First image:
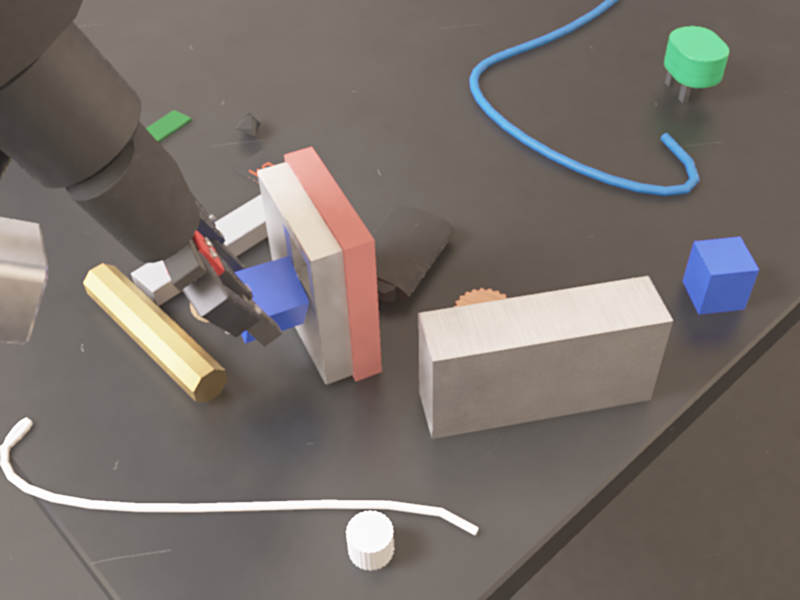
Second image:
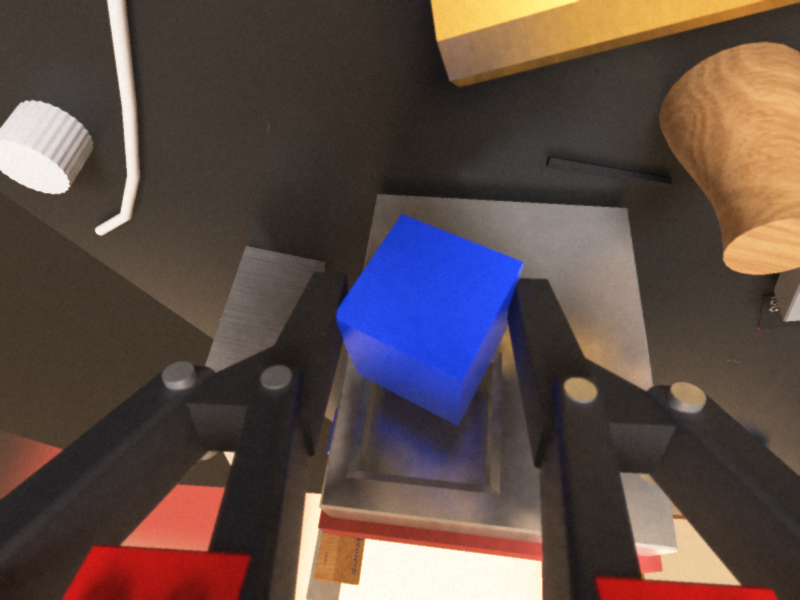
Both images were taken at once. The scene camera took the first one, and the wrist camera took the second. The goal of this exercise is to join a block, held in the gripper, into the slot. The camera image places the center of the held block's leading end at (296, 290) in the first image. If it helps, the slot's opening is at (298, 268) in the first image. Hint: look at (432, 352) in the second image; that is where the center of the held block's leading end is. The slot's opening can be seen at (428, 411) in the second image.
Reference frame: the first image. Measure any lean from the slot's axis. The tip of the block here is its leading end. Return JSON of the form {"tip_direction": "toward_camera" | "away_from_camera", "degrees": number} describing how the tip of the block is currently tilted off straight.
{"tip_direction": "away_from_camera", "degrees": 3.2}
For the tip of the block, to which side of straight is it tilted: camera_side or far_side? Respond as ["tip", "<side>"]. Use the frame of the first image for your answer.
["tip", "far_side"]
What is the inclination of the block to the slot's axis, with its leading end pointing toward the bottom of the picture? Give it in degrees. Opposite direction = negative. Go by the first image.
0.7
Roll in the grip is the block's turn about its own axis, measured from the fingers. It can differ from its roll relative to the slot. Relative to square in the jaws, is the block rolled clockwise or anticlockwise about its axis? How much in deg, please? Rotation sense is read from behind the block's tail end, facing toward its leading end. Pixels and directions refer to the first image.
26.0 deg clockwise
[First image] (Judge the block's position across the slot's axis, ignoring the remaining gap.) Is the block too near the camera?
No
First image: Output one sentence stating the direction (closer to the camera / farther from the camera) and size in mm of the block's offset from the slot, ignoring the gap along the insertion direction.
The block is 9.9 mm farther from the camera.
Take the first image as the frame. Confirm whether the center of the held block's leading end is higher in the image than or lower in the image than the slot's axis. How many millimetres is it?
10.2 mm lower
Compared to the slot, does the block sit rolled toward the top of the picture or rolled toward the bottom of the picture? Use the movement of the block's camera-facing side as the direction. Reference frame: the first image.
Down
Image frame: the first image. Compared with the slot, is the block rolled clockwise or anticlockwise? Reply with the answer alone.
Clockwise
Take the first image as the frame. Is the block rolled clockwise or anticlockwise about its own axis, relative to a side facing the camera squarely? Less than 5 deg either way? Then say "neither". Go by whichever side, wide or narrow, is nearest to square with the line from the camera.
Anticlockwise
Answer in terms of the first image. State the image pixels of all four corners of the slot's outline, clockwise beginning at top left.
(284, 227), (306, 265), (311, 308), (291, 270)
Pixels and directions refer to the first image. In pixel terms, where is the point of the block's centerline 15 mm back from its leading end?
(268, 299)
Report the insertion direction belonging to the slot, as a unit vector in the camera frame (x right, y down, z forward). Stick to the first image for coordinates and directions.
[0.90, -0.32, 0.28]
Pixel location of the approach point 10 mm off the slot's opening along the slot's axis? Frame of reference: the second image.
(429, 396)
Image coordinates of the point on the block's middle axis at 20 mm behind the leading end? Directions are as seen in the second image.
(430, 316)
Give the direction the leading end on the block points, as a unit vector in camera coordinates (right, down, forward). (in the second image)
[0.08, 0.47, 0.88]
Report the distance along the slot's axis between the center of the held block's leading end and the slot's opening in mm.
2.7 mm
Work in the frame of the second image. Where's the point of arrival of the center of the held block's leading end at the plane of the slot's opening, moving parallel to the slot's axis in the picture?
(432, 356)
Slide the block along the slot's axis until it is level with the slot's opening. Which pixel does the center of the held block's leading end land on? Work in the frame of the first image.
(301, 288)
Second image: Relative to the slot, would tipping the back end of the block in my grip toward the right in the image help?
Yes
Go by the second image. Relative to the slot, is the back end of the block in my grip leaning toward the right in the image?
No
